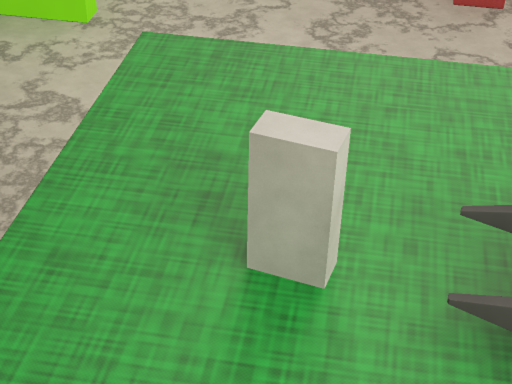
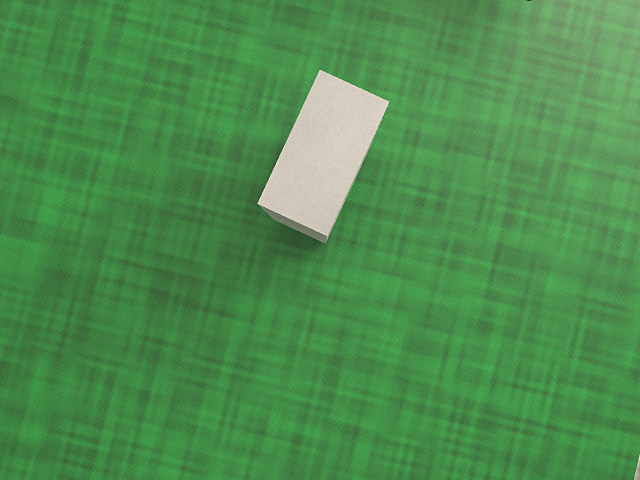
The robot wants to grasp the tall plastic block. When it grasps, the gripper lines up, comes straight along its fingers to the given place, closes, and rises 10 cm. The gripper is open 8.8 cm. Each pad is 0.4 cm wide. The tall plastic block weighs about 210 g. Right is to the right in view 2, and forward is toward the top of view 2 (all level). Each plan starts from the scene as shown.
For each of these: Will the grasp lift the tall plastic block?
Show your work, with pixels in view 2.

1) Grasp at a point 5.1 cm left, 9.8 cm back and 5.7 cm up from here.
Open fingertips: (237, 112) and (434, 184)
Their height above the table: 11.5 cm
Way in: clear.
The fingers overlap it by 2.8 cm from their tips.
Width at the pads: 3.3 cm
Once gripped, the pads press on it head-on.
Weight: about 210 g
Center of mass: (323, 169)
The pads can hold that.
Answer: Yes.

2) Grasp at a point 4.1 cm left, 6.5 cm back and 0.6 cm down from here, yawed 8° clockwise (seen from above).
Open fingertips: (275, 59) and (431, 141)
Their height above the table: 5.2 cm
Way in: clear.
Between the pads: nothing. They close 0.7 cm short of it.
Answer: No.
